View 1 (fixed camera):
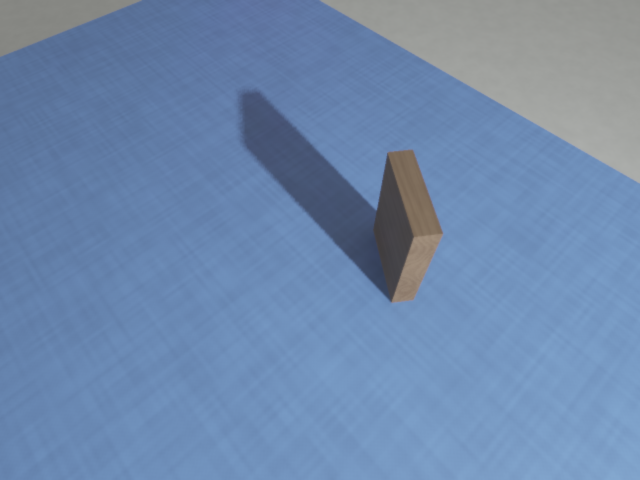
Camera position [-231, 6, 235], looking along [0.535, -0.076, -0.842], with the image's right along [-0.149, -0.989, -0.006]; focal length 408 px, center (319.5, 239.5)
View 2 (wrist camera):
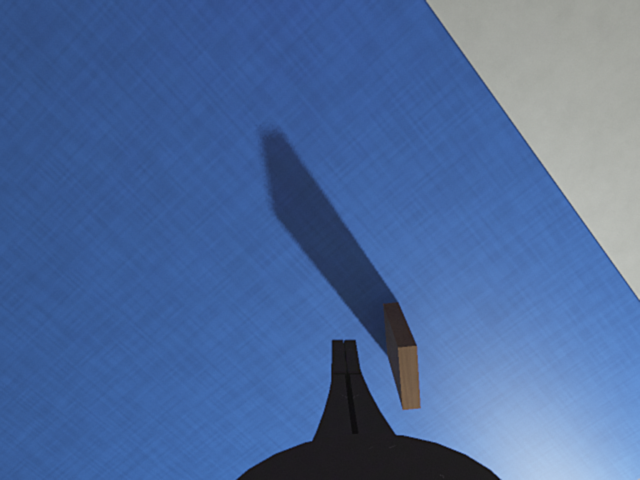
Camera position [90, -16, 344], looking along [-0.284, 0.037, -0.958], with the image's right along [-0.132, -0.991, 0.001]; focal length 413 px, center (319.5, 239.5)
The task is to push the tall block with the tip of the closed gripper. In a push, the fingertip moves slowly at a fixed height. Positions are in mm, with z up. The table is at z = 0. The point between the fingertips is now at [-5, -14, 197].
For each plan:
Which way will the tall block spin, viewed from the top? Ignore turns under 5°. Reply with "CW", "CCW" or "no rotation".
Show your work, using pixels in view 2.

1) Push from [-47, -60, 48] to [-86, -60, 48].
Center of mass: [400, 351]
Path: [398, 291] to [401, 335]
The line of the push goes through the center of mass.
That leaves almost no lever to turn it.
Answer: no rotation
